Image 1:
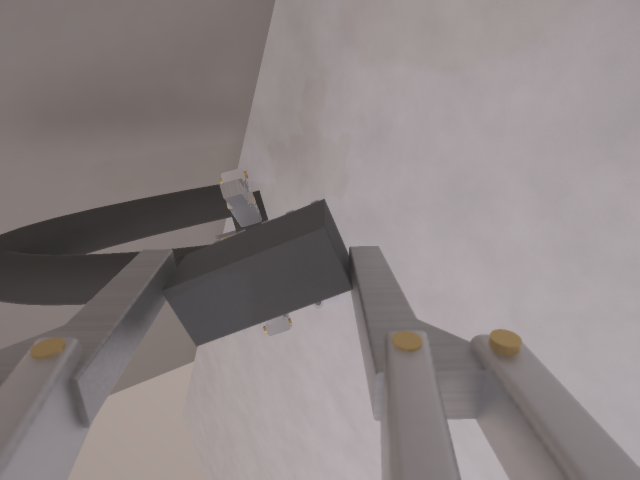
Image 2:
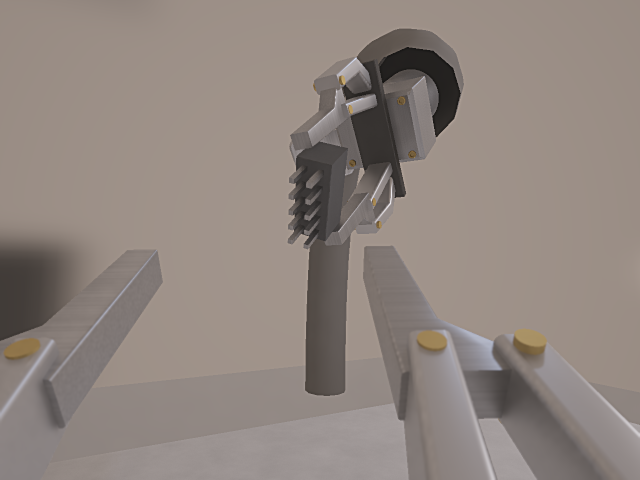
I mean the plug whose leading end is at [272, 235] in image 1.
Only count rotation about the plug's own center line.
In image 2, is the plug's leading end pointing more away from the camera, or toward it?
Toward
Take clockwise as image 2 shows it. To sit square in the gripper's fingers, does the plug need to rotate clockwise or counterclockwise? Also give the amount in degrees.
22.5° counterclockwise
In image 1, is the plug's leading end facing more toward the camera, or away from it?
Away
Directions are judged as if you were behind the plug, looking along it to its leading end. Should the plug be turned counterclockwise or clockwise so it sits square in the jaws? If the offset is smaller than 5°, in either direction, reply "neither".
Clockwise
